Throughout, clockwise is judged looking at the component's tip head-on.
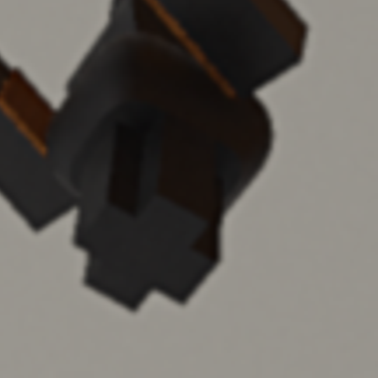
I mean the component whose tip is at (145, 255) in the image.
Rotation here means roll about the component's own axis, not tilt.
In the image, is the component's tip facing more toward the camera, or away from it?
Toward
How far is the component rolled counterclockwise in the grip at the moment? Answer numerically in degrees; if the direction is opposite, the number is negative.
19
